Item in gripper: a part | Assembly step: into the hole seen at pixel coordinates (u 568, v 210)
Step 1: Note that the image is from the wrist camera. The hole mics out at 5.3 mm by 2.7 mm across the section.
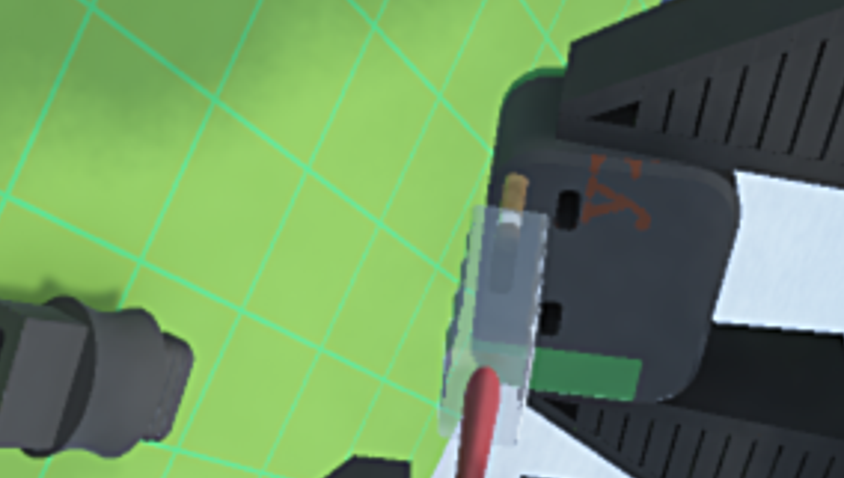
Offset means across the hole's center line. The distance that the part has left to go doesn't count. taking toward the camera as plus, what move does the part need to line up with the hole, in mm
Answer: -3.0 mm
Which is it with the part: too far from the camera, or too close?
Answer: Too close to the camera, 3.0 mm.
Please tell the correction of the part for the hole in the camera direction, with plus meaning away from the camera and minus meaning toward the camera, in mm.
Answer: +3.0 mm
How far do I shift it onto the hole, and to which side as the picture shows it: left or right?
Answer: 6.2 mm to the right
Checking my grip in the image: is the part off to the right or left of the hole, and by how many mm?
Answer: Left, 6.2 mm
